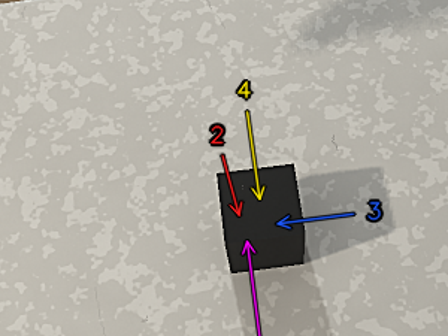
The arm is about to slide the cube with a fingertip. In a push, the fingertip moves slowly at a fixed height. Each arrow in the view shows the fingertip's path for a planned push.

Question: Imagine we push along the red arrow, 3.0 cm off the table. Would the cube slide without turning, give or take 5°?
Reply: No.
